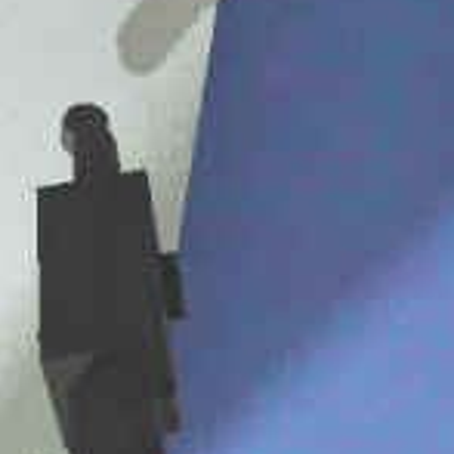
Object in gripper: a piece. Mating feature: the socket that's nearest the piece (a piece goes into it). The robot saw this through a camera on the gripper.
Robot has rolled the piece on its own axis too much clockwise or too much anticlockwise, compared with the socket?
anticlockwise
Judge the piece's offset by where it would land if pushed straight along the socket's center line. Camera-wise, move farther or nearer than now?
Farther
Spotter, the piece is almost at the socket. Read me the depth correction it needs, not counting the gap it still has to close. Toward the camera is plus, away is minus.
-3.6 mm
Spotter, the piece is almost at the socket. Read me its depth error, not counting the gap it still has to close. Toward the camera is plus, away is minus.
+3.6 mm
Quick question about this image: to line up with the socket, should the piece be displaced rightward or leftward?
It should be displaced leftward.
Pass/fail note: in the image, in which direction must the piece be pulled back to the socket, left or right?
Left
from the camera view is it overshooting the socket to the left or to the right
to the right
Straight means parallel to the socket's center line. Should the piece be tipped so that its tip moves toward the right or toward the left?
Its tip should move toward the right.
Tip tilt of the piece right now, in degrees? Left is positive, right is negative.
+3°
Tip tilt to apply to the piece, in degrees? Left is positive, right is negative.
-3°
